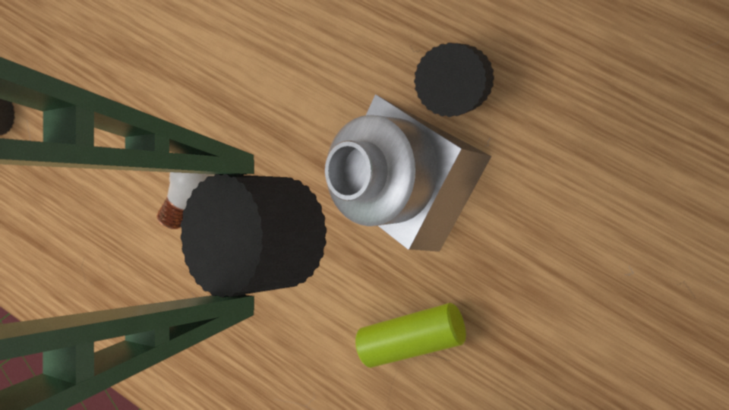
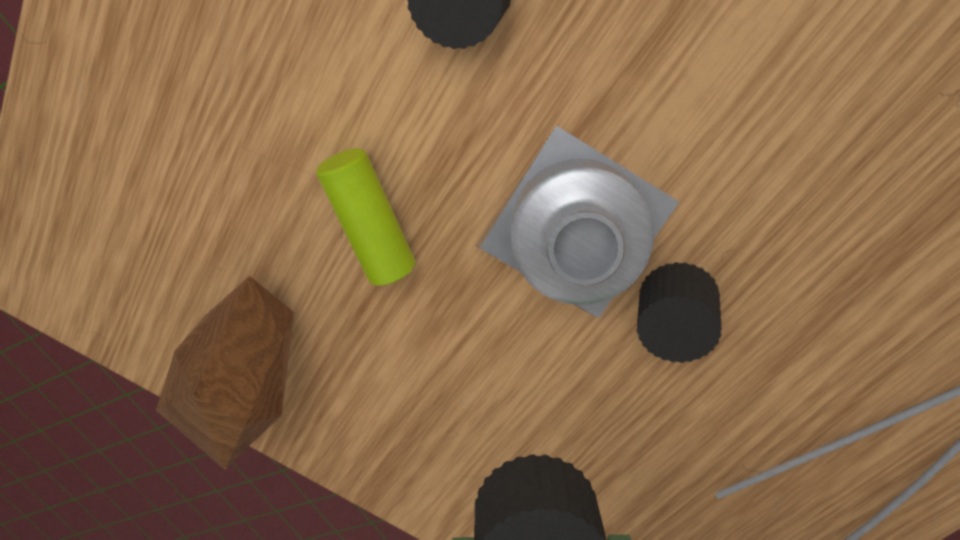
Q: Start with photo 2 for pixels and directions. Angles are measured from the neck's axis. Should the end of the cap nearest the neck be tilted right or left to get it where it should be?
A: right

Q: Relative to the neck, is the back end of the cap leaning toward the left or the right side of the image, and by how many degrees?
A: Toward the right side, 2 degrees

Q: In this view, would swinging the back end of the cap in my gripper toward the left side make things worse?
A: No

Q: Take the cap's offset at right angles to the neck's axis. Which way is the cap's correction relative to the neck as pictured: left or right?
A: Right

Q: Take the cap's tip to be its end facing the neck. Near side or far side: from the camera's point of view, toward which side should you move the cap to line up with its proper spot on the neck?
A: Near side

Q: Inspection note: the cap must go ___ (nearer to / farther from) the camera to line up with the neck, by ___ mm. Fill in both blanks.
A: Nearer to, 38 mm
